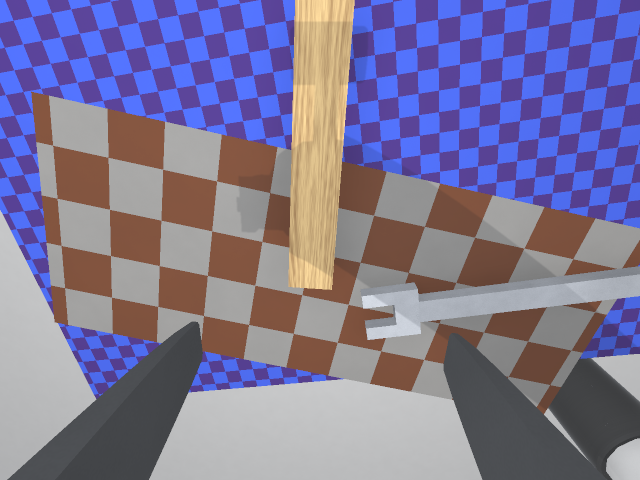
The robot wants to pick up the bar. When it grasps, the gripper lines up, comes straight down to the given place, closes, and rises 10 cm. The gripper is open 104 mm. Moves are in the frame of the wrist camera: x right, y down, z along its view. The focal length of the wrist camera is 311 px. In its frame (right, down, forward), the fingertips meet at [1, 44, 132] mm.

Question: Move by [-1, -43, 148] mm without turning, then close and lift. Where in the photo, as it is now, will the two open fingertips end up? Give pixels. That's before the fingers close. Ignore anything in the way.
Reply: [262, 239] and [377, 244]

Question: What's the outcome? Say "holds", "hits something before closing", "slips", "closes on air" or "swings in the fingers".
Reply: holds

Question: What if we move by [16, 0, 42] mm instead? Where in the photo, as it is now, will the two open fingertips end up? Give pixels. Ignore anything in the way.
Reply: [258, 315] and [444, 323]

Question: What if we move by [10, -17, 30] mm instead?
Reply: [242, 287] and [442, 296]

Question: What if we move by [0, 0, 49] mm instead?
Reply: [232, 312] and [412, 320]

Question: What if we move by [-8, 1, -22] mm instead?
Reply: [155, 362] and [449, 376]
